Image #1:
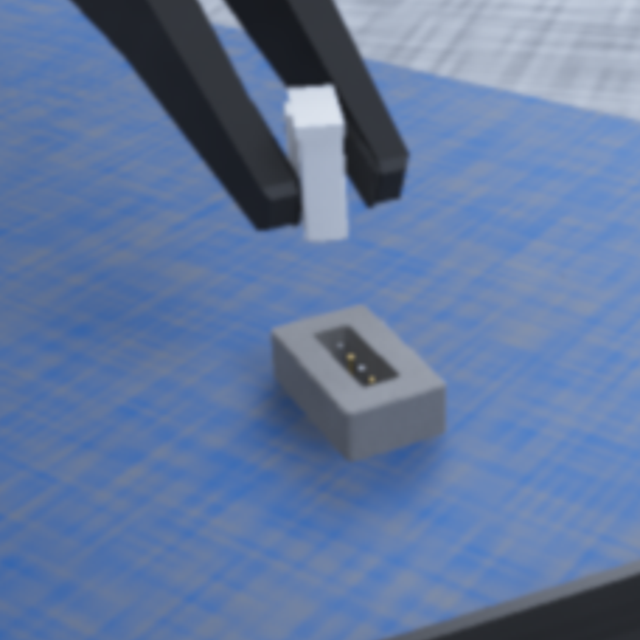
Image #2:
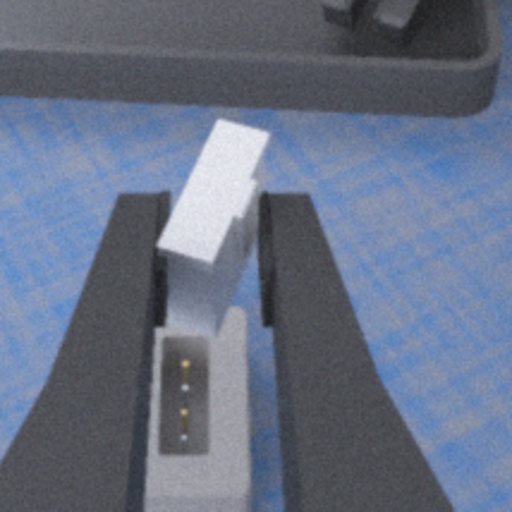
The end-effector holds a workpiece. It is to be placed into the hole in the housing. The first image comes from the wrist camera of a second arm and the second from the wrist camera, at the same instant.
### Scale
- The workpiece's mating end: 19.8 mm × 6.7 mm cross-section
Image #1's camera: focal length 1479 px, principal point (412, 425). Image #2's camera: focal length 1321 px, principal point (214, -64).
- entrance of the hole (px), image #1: (355, 355)
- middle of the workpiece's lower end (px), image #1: (323, 220)
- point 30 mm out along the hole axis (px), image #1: (348, 195)
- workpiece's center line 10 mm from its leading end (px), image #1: (318, 160)
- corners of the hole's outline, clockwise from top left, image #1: (311, 334), (348, 323), (402, 376), (362, 388)
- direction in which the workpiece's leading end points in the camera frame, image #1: [0.04, 0.88, 0.47]
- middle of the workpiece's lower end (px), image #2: (218, 272)
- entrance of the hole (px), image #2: (184, 393)
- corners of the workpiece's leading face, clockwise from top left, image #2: (220, 209), (265, 222), (216, 340), (168, 325)
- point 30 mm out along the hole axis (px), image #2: (181, 259)
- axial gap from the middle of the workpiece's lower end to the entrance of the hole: 27.0 mm
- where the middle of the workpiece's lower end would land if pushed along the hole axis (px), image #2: (218, 391)
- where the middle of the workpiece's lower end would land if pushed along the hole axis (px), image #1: (330, 363)

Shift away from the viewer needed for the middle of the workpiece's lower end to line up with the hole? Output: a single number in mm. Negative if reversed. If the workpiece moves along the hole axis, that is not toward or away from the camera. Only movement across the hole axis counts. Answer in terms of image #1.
2.4

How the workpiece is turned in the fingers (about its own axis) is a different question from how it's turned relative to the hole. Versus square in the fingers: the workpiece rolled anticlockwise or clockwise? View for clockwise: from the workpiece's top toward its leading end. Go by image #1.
clockwise

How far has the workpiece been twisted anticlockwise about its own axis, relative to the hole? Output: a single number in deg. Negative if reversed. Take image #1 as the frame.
-21

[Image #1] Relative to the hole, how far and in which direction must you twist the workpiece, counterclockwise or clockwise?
Twist it 21° counterclockwise.

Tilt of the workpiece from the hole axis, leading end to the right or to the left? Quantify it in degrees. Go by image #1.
1° right

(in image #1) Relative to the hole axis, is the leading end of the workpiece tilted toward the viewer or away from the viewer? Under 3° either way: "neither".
toward

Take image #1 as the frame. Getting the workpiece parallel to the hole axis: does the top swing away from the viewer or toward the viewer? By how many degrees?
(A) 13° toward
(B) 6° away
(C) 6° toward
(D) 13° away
C

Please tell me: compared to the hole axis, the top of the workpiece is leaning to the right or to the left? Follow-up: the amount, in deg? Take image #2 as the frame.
1° left
